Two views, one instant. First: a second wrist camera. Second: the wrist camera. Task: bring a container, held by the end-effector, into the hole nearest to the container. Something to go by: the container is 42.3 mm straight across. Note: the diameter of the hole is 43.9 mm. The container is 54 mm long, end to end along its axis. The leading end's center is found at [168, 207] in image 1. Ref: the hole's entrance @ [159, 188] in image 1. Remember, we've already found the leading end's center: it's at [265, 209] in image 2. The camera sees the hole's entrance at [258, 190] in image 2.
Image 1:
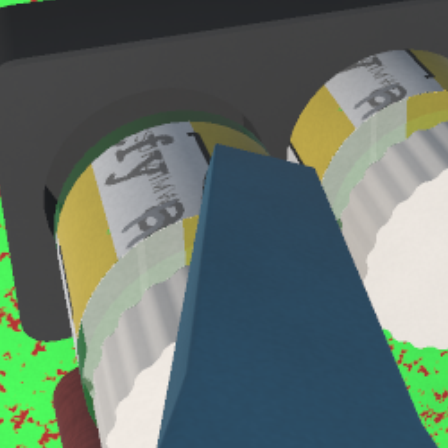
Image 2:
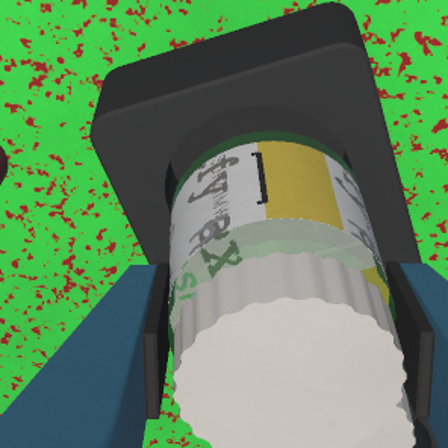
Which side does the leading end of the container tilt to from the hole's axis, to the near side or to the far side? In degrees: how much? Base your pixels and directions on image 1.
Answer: Far side, 1.7 deg
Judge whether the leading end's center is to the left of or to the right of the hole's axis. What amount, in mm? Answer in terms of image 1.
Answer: Right, 0.5 mm
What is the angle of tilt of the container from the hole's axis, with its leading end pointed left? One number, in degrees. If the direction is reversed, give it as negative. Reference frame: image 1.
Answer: 1.3
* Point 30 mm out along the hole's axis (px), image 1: [193, 290]
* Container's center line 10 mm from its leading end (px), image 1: [180, 238]
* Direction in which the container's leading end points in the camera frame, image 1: [-0.29, -0.34, 0.89]
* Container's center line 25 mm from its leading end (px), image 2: [275, 279]
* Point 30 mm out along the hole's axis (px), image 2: [263, 269]
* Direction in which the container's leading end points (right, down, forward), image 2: [-0.03, -0.55, 0.83]
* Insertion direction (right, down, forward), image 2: [0.01, -0.55, 0.83]
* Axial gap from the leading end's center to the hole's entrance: 8.1 mm
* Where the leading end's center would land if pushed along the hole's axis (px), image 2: [264, 189]
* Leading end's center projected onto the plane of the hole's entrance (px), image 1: [160, 182]
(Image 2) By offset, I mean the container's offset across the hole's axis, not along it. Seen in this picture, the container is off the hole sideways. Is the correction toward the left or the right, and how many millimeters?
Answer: Toward the left, 1.3 mm
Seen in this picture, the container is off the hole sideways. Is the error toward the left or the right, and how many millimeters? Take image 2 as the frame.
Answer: Toward the right, 1.3 mm
